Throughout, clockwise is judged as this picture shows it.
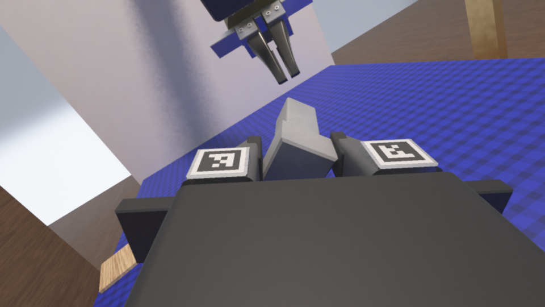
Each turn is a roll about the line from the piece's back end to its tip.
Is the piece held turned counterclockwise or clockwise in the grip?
clockwise
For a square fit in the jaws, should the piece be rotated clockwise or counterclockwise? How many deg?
24° counterclockwise
